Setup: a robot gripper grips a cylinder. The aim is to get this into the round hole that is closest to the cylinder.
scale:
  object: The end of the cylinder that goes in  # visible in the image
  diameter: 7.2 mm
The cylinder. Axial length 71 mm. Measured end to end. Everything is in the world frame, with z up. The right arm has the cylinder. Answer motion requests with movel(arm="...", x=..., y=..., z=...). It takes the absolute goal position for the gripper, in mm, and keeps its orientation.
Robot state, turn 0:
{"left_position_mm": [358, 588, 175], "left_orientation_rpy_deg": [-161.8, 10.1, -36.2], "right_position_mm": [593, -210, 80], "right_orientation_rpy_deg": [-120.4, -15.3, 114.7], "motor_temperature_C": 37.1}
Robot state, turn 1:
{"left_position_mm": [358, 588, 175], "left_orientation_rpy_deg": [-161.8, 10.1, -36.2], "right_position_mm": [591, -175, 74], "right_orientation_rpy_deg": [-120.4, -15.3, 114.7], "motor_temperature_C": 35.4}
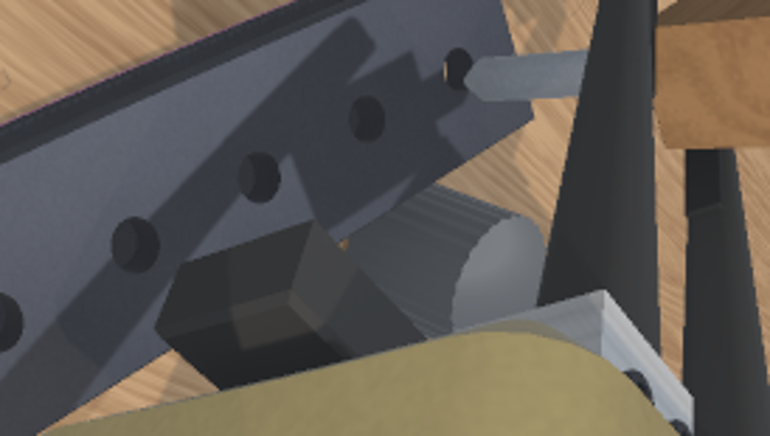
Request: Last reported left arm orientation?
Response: [-161.8, 10.1, -36.2]
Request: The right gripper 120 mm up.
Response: movel(arm="right", x=591, y=-175, z=194)
